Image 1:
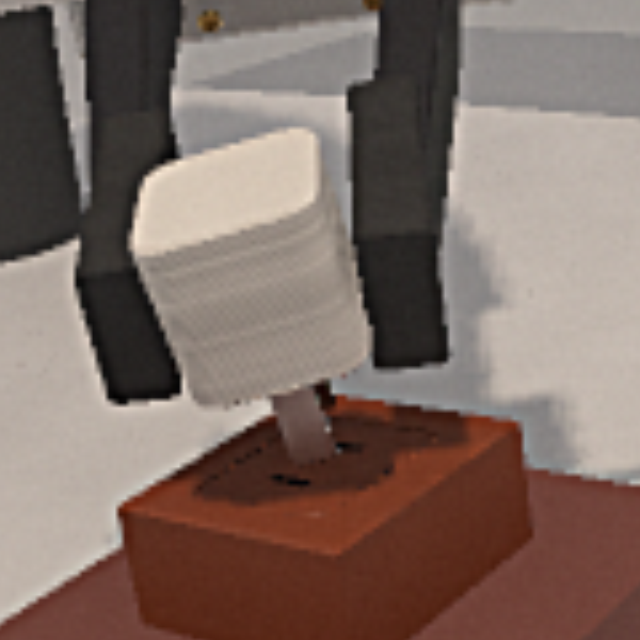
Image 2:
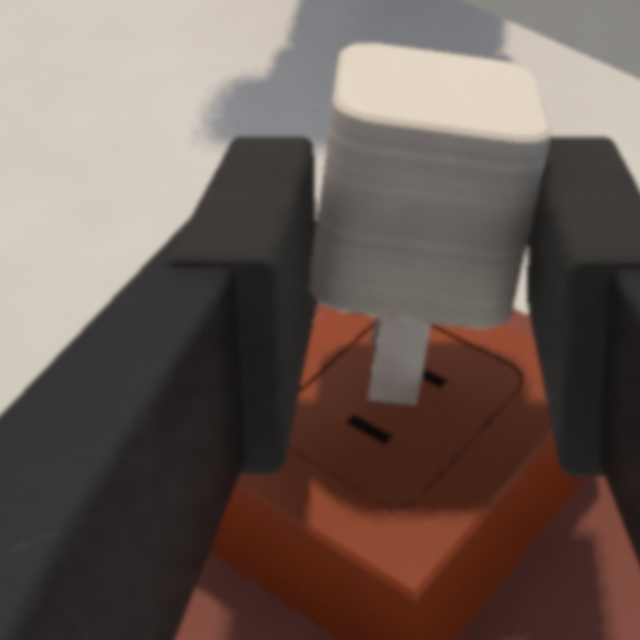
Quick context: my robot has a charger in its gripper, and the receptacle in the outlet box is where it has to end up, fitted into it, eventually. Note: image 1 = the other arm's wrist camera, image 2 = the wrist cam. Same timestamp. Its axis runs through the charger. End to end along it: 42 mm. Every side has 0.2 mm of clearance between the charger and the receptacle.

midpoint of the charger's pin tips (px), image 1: (317, 434)
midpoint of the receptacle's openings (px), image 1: (317, 463)
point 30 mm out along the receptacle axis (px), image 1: (286, 267)
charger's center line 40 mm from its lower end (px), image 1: (227, 197)
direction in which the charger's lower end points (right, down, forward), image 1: [0.25, 0.78, 0.58]
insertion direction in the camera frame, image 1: [0.11, 0.91, 0.40]
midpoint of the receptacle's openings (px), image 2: (397, 401)
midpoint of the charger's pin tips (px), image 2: (392, 374)
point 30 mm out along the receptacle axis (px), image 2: (394, 230)
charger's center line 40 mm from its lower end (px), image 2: (439, 99)
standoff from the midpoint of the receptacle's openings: 4.7 mm
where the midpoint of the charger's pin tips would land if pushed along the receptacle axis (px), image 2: (392, 398)
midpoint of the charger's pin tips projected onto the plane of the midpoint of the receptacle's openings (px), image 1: (321, 464)

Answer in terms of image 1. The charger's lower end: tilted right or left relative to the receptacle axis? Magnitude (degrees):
right, 10°

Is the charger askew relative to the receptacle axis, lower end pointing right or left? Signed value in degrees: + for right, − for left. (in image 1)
10

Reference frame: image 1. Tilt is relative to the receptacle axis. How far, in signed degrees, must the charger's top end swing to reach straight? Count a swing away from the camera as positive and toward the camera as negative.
+11°

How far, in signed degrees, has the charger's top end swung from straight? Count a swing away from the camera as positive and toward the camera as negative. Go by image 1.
-11°

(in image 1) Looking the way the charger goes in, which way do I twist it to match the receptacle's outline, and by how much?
Clockwise, 36°

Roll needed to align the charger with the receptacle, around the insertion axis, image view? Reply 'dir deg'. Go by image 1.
cw 36

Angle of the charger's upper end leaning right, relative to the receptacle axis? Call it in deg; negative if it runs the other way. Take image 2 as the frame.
9

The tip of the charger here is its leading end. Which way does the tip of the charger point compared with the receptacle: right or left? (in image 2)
Left
